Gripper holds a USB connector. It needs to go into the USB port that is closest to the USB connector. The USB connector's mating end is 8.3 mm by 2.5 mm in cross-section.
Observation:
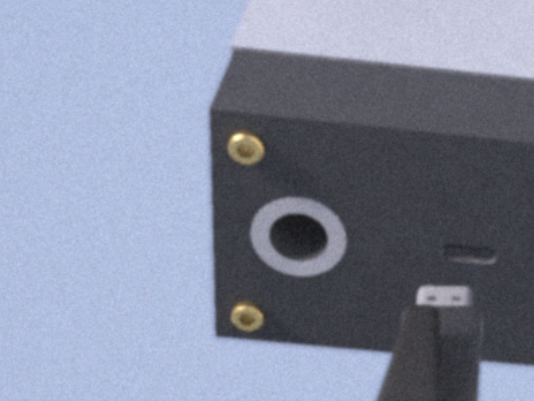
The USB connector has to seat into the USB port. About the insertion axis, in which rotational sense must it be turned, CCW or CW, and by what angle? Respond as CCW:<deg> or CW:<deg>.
CW:7
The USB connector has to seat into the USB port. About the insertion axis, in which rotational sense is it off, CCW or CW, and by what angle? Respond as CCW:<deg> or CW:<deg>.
CCW:7
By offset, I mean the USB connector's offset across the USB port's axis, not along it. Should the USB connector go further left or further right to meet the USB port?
right
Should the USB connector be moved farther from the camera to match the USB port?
No
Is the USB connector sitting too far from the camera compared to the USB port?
Yes
